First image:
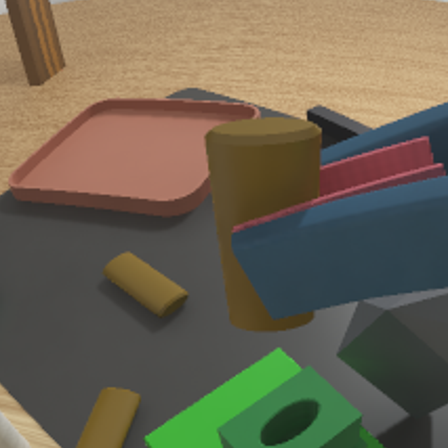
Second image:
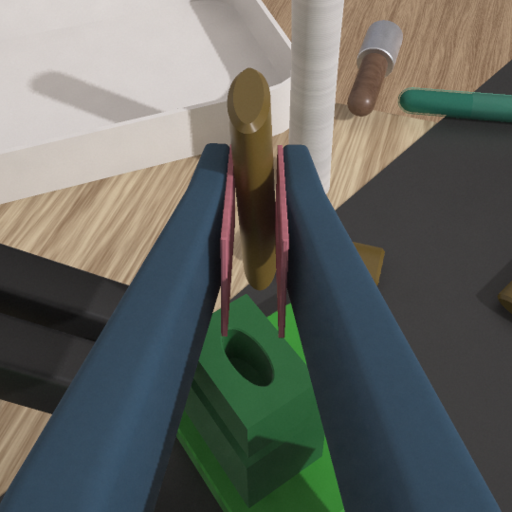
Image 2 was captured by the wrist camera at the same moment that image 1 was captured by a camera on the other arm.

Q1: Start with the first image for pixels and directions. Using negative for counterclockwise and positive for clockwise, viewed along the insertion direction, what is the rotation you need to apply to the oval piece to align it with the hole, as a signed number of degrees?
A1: -36°
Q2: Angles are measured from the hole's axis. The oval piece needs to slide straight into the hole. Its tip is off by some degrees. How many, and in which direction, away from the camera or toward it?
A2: 2 degrees, away from the camera.
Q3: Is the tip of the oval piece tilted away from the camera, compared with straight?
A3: Yes
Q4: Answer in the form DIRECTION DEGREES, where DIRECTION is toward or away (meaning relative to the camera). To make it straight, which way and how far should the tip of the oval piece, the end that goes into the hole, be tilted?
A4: toward 2
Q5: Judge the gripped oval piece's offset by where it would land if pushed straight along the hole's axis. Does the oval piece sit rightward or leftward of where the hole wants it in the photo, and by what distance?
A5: Leftward, 2 mm
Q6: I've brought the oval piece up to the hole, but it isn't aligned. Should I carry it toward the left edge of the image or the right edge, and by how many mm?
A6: The right edge, 2 mm
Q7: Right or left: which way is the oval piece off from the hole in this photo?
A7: It's off to the left.
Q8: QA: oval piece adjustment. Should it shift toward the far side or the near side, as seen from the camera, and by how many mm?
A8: Near side, 4 mm
